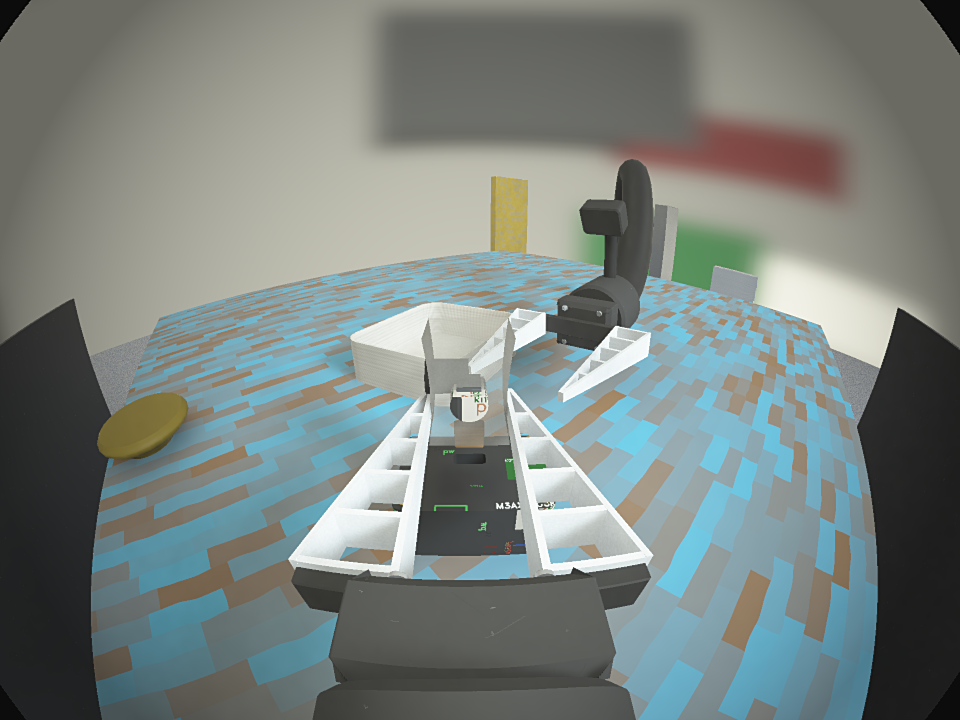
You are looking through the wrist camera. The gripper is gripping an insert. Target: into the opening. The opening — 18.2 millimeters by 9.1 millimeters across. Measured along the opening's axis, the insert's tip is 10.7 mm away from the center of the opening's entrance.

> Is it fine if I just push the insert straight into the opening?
Yes. It's lined up and straight, so push it straight in.
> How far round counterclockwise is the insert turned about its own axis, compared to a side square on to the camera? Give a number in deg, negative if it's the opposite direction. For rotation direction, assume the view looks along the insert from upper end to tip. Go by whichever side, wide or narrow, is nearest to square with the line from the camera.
0
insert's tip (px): [469, 443]
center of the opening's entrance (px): [469, 458]
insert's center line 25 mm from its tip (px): [469, 405]
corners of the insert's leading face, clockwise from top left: [455, 440], [483, 440], [483, 447], [455, 447]
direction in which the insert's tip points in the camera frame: [0.00, 0.91, 0.42]
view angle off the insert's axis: 52°
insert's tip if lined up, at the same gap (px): [469, 444]
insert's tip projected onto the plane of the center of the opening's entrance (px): [469, 458]
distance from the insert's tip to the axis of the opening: 0 mm
